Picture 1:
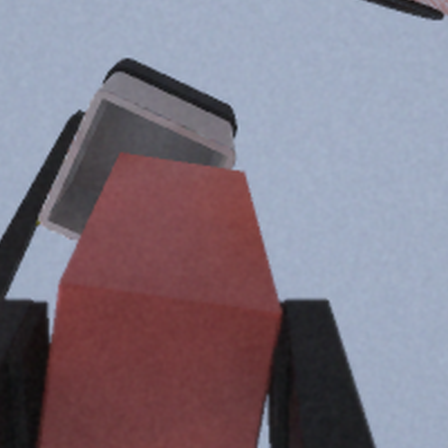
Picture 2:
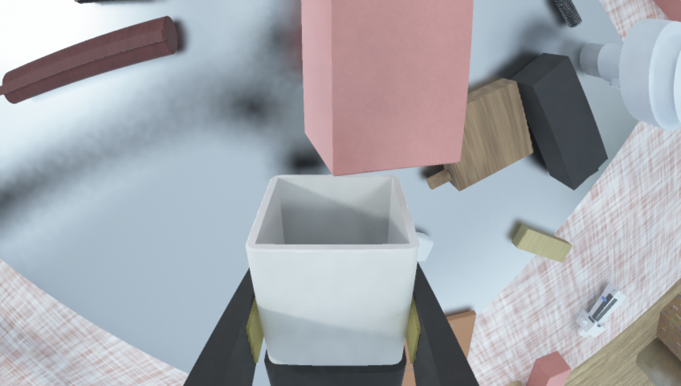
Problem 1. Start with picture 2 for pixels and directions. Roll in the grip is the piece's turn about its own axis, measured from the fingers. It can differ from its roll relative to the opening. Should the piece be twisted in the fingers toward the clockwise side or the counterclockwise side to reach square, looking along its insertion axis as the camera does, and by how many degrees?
the counterclockwise side, 9 degrees
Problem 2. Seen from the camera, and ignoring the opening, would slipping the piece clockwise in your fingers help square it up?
No
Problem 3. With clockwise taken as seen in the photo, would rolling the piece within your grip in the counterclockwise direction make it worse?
No
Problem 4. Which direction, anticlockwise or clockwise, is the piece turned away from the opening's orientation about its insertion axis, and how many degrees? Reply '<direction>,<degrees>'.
anticlockwise,16
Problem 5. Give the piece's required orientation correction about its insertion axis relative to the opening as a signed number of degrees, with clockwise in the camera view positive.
16°
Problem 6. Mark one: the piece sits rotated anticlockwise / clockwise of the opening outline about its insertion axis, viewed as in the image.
anticlockwise
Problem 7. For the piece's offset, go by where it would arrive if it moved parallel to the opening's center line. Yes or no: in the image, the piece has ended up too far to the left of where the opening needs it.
No
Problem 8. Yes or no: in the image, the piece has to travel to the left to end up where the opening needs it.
Yes
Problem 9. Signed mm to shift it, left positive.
9.6 mm
